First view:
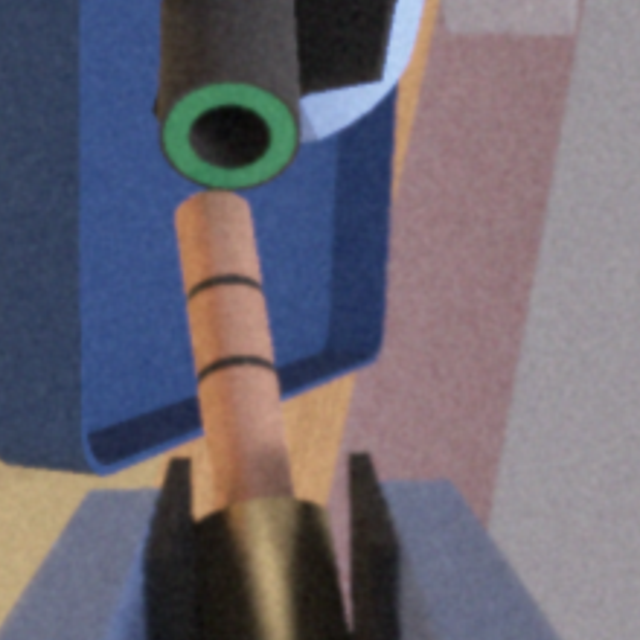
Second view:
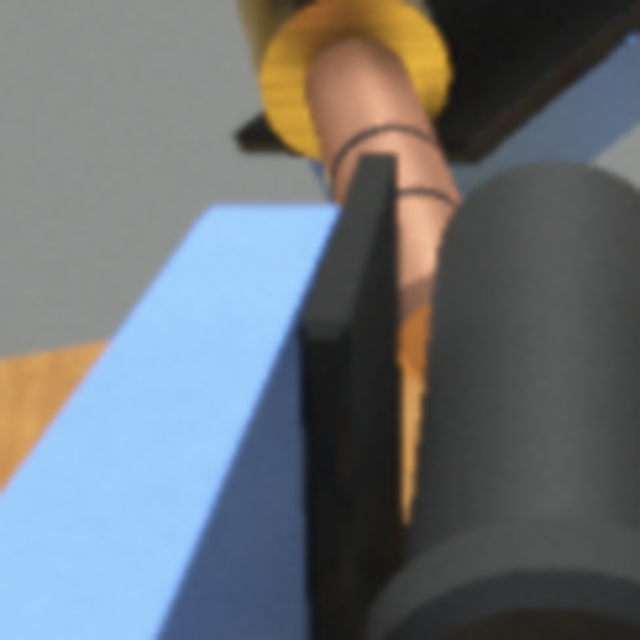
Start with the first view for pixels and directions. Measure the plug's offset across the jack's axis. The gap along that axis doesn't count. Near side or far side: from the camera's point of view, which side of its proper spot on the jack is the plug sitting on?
Far side
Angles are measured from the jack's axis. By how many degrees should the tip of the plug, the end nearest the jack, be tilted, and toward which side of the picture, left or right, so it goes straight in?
7° to the right
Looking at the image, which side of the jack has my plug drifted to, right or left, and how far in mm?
Left, 1.7 mm
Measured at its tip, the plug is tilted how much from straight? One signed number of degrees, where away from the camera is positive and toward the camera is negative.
-11°
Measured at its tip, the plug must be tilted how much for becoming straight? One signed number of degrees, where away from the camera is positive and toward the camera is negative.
+11°
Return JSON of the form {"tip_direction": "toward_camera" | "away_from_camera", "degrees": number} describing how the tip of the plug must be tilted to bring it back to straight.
{"tip_direction": "away_from_camera", "degrees": 11}
